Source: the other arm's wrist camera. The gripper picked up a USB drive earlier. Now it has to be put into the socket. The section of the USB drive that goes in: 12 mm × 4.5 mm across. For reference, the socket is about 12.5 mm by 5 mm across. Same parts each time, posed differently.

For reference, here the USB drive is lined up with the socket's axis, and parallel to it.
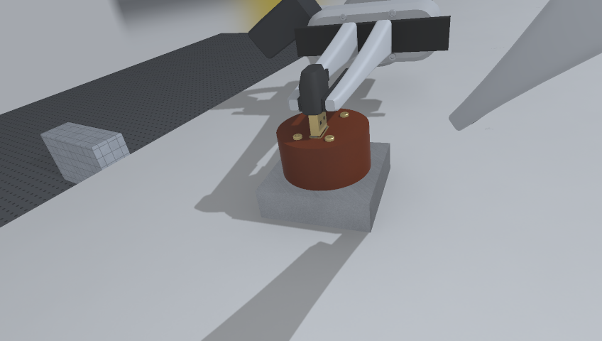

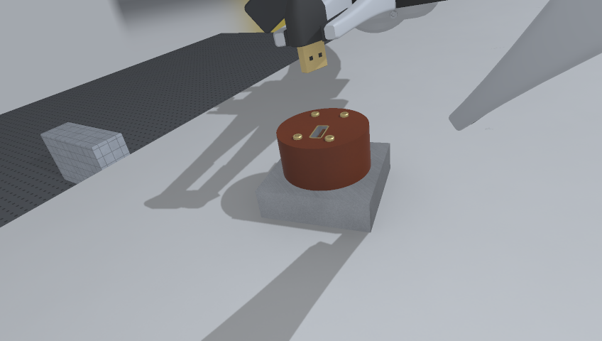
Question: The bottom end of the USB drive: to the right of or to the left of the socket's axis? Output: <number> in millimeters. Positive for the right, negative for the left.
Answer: 1.3
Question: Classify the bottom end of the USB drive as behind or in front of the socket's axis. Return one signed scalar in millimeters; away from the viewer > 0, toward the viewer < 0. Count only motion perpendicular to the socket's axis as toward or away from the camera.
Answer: 2.7
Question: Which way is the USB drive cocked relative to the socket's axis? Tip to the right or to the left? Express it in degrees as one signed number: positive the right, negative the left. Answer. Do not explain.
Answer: 3
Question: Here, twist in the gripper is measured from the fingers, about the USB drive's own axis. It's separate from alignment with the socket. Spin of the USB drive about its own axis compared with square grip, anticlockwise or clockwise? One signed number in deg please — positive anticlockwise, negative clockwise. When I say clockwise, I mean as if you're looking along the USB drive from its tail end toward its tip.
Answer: -31
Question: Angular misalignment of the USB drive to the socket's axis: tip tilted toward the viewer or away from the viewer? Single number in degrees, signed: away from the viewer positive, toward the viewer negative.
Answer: -3
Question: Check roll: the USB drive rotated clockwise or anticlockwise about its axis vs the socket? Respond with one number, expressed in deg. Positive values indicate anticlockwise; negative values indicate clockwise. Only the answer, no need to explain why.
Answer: -31
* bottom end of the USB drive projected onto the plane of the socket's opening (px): [321, 128]

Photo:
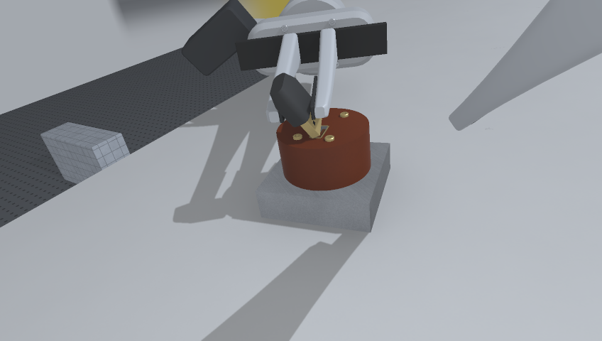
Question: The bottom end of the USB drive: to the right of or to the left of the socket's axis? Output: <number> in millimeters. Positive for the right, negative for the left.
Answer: -0.7
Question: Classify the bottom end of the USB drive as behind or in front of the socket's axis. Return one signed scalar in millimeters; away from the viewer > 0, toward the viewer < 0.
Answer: -2.0
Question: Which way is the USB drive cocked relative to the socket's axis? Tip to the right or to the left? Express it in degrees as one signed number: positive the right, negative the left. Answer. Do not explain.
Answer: 28
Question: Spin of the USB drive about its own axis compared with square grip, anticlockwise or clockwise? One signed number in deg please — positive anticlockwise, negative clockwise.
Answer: -6
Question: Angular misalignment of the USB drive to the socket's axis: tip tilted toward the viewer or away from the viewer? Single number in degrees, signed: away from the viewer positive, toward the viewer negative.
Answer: 14
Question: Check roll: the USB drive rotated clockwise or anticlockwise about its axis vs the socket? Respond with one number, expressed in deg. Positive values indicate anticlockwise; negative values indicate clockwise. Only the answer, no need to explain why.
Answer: 6
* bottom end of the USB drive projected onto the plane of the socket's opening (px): [318, 133]

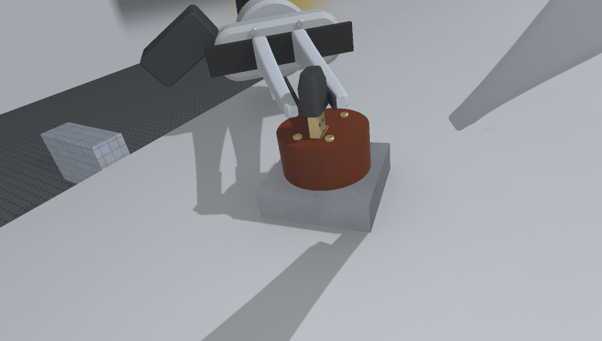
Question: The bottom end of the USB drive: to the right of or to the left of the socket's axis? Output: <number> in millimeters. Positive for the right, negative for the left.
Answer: -0.7
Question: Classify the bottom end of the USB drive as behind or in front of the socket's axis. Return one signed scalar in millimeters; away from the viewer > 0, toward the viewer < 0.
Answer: -1.8
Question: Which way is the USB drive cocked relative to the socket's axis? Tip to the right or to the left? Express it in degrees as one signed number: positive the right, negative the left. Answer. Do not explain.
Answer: 0
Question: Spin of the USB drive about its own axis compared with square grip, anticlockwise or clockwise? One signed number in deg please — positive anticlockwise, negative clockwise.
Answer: -29
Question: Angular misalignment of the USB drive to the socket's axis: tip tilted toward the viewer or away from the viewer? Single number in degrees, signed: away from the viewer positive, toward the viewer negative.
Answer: 0
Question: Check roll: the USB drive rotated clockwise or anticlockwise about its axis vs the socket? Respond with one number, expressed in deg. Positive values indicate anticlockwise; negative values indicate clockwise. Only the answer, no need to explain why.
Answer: 2
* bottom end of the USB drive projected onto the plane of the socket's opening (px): [318, 133]

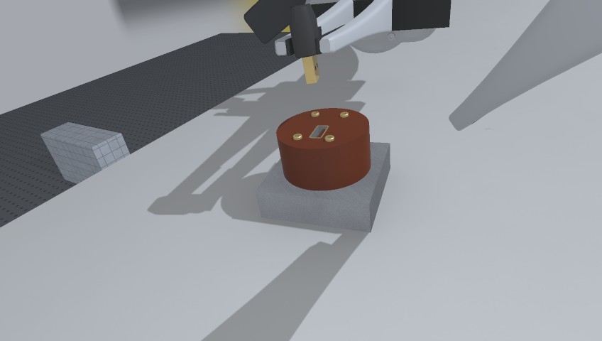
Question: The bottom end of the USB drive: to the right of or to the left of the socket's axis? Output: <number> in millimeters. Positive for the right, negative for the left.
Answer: 0.2
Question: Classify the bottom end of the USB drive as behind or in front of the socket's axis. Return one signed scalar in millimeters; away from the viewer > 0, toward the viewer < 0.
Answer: -2.1
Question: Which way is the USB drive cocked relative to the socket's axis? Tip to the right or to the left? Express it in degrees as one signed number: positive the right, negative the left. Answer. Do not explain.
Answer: 3
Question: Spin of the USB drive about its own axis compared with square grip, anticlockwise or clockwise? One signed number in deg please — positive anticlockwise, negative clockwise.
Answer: 11
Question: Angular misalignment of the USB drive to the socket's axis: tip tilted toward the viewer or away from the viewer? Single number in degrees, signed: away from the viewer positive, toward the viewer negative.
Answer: -4
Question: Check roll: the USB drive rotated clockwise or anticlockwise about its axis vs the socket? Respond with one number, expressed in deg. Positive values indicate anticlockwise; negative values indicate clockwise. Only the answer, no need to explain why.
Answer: 11
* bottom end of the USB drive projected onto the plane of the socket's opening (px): [319, 133]

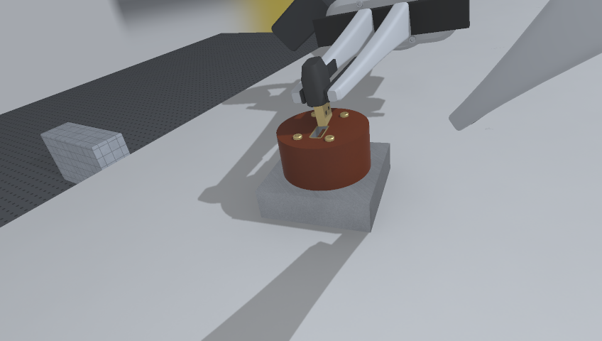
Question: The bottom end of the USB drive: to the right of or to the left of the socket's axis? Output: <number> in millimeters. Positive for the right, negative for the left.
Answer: 3.6
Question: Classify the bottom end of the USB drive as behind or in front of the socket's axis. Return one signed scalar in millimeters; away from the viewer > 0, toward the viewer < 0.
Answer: 8.1
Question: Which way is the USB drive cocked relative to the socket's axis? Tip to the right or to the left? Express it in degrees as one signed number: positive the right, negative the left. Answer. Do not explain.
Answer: 6
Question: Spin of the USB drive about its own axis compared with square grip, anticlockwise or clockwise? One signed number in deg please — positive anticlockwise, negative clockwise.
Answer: 9
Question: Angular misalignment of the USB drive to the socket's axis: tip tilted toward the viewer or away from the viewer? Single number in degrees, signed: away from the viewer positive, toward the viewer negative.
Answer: 1
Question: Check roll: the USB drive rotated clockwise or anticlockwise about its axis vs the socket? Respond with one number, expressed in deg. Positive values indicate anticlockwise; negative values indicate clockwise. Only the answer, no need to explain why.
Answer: 3
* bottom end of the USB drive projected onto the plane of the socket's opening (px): [325, 123]

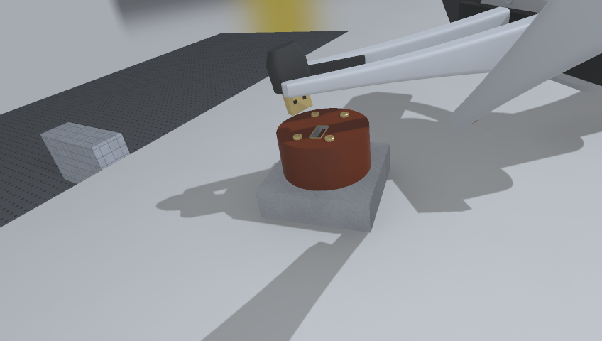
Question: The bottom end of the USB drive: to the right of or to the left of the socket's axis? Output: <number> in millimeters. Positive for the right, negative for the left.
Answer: -7.6
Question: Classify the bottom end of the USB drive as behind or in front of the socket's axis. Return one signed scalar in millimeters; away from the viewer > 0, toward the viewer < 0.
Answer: 3.0
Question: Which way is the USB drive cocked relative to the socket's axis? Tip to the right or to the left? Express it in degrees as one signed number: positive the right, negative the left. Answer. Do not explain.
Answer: 8
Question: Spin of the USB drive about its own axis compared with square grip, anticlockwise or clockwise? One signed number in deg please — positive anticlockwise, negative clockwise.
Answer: 22
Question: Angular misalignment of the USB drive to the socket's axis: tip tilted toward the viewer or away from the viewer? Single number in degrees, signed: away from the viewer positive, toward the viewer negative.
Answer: 0
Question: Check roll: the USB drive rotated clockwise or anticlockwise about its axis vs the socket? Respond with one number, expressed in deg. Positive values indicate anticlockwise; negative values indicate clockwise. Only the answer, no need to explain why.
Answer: -37
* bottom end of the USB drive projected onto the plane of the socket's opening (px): [303, 131]

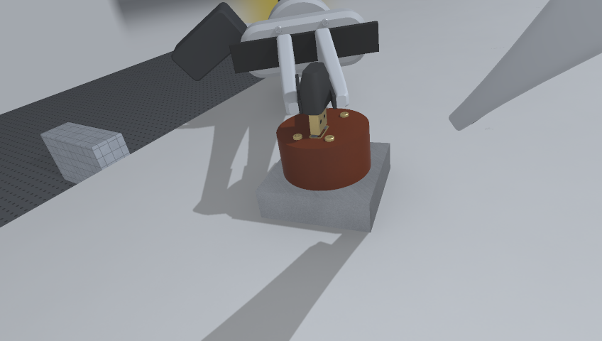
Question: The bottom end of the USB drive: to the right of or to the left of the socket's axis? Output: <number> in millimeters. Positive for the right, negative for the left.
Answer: 0.0
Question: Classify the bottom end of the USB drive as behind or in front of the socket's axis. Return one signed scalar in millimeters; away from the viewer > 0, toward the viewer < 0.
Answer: -0.2
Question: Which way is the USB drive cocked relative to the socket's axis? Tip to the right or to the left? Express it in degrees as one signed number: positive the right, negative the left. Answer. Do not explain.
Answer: -1
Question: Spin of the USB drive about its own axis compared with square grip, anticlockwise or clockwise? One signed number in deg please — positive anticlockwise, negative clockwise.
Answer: -24
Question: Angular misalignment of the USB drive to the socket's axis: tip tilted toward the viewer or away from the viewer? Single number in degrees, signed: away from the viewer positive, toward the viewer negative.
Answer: 5
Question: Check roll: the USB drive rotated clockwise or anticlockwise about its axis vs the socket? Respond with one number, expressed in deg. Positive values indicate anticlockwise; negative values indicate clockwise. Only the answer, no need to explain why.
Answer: -1
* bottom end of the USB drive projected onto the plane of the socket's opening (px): [319, 131]
